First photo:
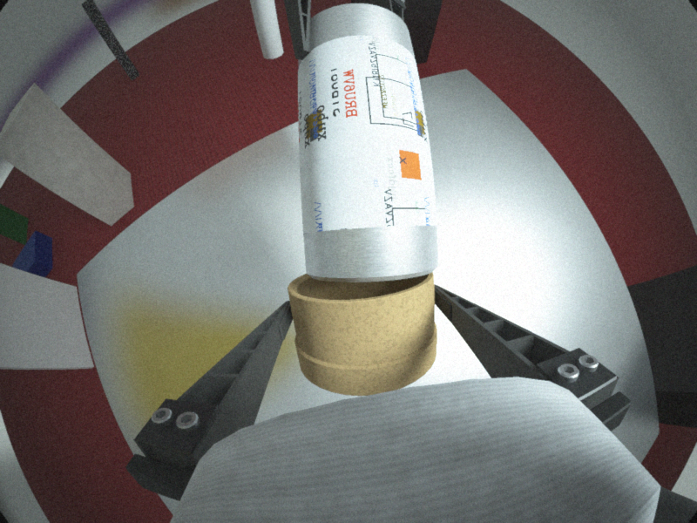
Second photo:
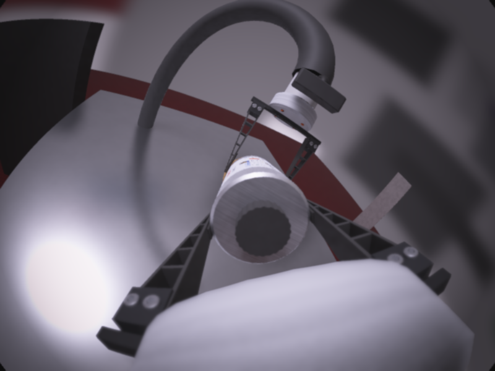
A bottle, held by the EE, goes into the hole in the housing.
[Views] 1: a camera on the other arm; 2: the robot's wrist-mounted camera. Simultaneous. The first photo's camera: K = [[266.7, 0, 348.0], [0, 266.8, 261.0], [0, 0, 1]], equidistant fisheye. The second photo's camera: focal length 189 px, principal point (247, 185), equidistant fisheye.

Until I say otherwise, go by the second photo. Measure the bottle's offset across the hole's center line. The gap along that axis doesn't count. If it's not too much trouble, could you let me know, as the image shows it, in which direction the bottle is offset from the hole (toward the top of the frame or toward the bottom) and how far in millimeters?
Toward the top of the frame, 9 mm
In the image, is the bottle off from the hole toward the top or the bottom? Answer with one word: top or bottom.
top
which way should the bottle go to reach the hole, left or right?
right
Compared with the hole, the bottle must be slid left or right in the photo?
Right
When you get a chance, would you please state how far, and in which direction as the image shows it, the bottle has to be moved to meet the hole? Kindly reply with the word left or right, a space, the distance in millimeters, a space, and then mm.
right 2 mm
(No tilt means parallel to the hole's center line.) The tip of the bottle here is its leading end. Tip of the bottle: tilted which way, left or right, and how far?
5.4° to the right
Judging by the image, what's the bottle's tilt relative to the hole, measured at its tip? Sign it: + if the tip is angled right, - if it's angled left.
5.4°
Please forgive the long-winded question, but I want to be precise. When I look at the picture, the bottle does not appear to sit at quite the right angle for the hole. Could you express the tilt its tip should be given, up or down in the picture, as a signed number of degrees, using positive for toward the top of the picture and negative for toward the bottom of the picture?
-3.8°
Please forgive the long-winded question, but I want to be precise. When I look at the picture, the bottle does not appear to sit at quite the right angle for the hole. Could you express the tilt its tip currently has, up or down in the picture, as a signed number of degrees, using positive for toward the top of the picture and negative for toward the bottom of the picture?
+3.8°
